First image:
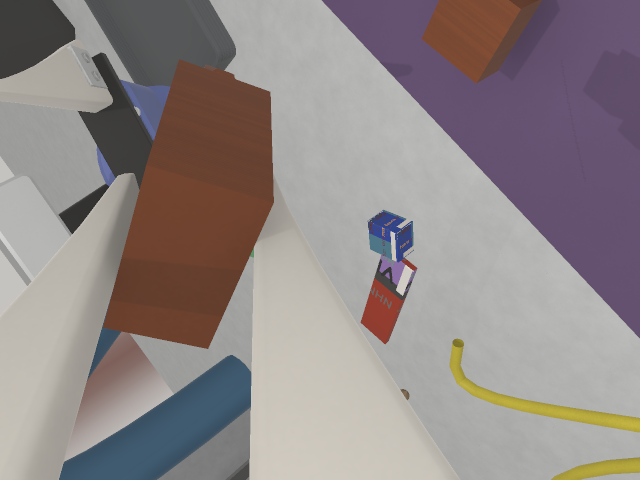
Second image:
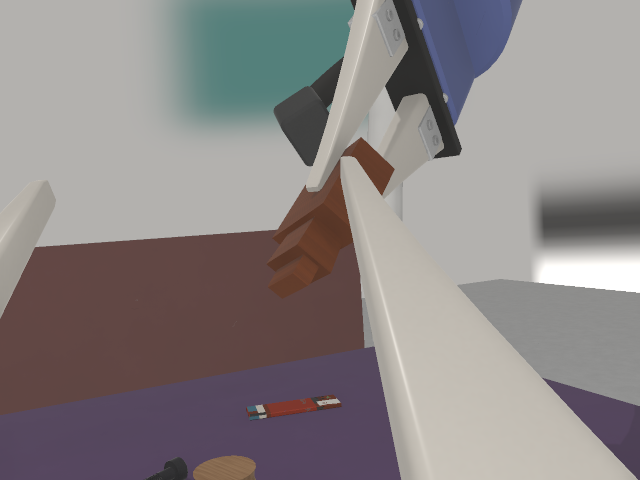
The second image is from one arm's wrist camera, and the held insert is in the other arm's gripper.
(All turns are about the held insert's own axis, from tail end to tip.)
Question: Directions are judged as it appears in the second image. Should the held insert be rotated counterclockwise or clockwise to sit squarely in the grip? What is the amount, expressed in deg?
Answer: clockwise, 25 degrees
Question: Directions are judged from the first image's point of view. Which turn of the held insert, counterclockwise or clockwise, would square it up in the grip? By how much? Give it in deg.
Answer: counterclockwise, 25 degrees
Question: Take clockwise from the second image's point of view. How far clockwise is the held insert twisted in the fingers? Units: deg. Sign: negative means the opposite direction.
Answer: -25
